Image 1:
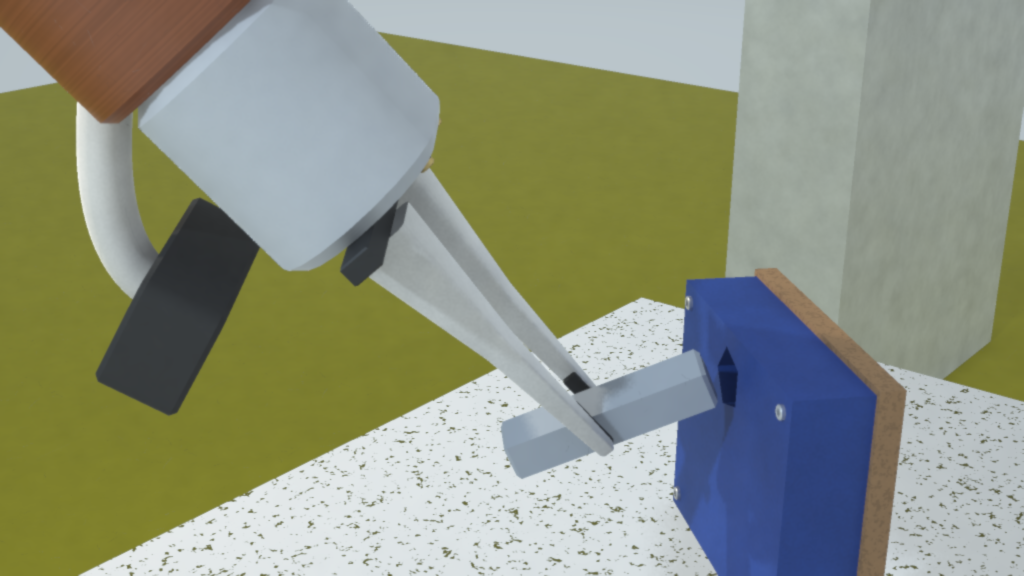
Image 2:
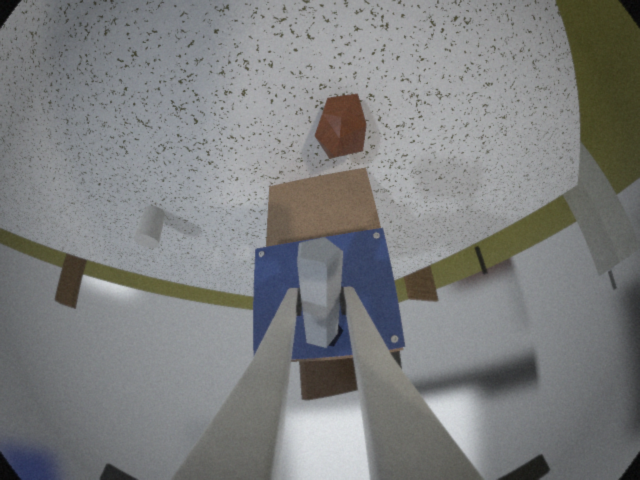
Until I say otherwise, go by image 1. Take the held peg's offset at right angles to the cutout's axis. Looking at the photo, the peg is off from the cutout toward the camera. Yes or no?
Yes

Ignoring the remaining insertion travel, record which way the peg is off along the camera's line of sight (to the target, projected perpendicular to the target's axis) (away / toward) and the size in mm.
Toward, 3 mm

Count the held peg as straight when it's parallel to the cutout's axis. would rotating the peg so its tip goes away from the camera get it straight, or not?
yes

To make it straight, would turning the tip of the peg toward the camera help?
No

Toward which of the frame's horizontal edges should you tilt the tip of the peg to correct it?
Toward the bottom edge

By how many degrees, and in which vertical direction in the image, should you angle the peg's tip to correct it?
17° down
